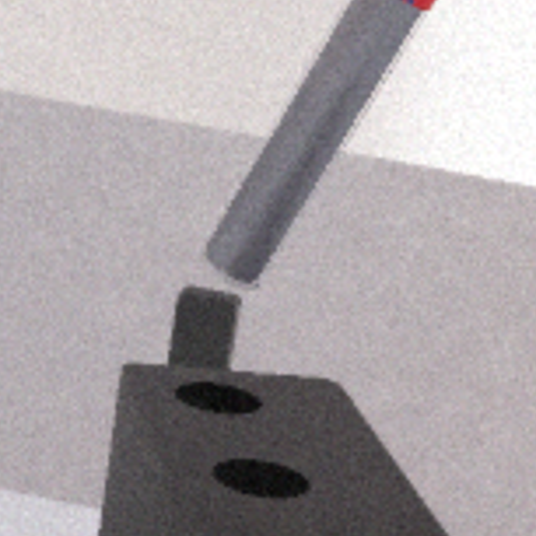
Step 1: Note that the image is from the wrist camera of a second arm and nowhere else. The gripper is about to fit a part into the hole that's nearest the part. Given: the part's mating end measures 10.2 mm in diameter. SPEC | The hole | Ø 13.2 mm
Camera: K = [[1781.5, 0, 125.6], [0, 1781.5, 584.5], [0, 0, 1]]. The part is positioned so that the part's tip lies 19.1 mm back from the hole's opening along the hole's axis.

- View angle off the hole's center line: 71 deg
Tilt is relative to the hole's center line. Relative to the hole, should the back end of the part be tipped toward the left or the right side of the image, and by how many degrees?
Toward the left side, 21 degrees
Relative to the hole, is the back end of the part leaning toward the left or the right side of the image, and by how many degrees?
Toward the right side, 21 degrees
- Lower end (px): [226, 271]
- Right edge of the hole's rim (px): [262, 404]
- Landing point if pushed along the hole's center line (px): [206, 397]
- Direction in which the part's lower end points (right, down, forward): [-0.47, 0.74, 0.47]
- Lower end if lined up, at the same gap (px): [238, 272]
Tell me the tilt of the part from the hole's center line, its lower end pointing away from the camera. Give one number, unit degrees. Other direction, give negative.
4
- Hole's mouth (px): [218, 398]
